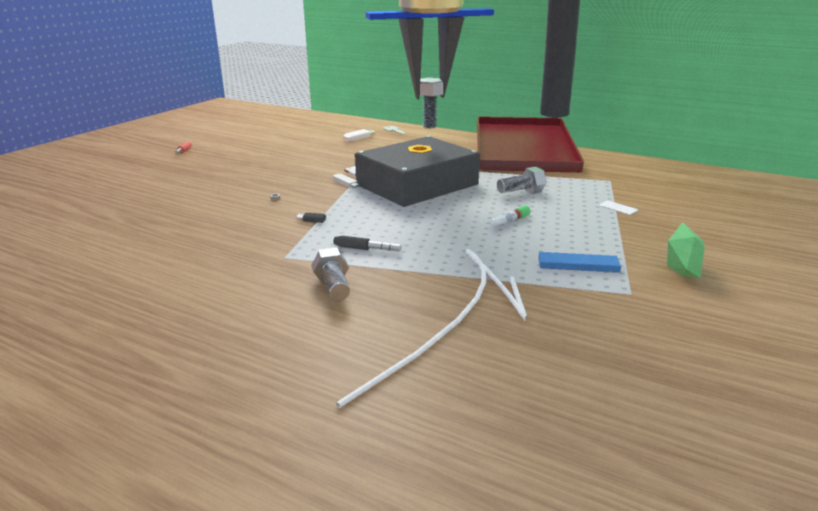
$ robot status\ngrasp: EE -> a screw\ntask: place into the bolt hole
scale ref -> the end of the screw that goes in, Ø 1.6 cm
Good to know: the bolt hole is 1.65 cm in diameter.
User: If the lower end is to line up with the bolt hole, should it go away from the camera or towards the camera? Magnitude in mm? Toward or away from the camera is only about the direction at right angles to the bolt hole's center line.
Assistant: Hard to tell from this view: probably between 7.0 mm towards and 9.0 mm away. A closer look or another angle would help.
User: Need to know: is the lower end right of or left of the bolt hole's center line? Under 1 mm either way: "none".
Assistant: right
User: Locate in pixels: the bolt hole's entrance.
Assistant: (419, 148)
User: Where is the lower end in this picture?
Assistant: (429, 127)
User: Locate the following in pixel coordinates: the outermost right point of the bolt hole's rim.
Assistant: (427, 148)
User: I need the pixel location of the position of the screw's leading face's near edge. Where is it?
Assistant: (429, 128)
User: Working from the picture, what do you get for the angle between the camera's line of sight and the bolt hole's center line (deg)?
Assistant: 73°
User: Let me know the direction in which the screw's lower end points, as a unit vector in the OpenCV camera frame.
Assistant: [0.00, 0.89, 0.45]
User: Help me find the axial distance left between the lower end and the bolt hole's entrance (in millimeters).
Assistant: 23.3 mm
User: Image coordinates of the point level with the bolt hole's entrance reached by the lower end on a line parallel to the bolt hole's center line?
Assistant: (429, 147)
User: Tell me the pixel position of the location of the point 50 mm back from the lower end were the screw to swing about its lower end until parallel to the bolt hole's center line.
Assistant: (430, 81)
